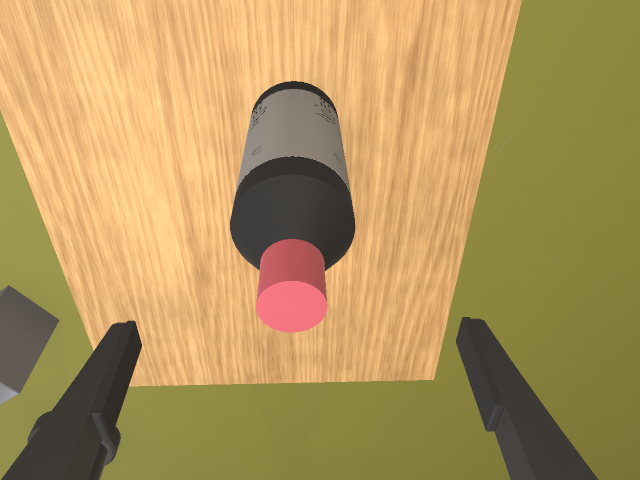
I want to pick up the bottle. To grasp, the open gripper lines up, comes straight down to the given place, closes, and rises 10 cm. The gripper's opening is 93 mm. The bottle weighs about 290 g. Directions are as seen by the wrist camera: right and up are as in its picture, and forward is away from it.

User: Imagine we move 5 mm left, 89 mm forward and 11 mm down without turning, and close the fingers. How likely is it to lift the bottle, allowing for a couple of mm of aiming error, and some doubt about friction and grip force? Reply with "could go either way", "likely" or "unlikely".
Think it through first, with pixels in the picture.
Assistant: Open fingertips: [198, 320] and [396, 318]
Their height above the table: 153 mm
Way in: clear.
Between the pads: nothing. They close 12 mm to the side of it.
Answer: unlikely

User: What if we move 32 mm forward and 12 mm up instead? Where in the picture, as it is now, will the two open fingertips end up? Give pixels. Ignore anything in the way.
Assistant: [172, 281] and [433, 278]

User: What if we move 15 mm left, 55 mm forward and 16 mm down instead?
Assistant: [151, 346] and [382, 343]

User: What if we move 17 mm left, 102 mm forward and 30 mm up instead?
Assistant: [180, 232] and [367, 231]

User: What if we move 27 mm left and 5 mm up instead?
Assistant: [45, 314] and [366, 311]
